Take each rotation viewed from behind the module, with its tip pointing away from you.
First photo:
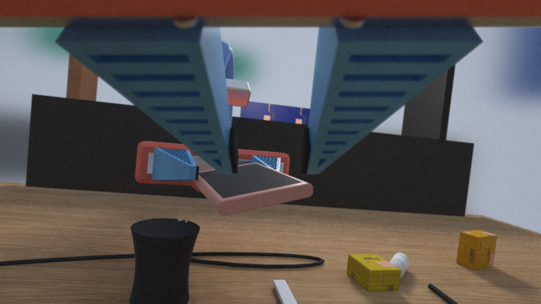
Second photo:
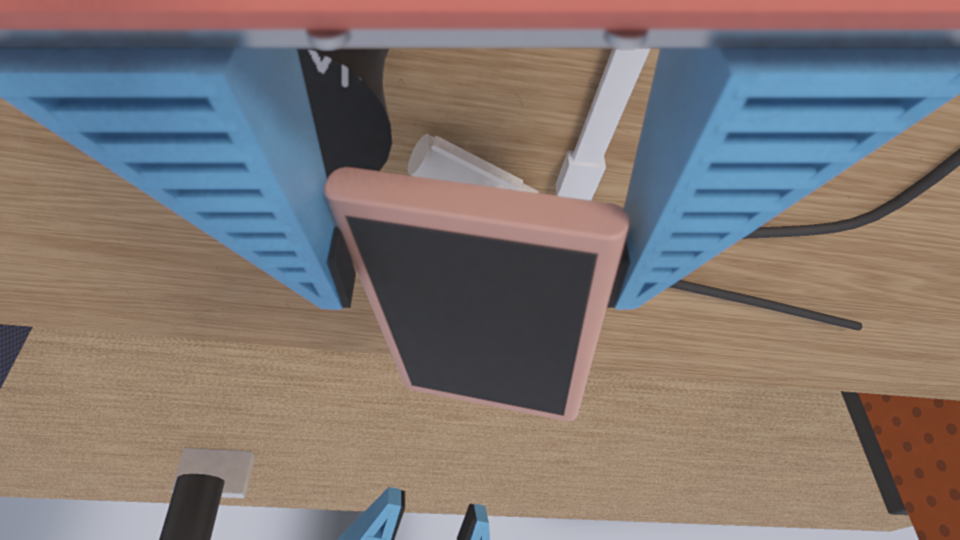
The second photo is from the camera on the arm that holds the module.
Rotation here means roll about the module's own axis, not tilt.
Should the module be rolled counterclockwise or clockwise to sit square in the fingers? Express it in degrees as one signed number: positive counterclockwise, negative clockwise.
13
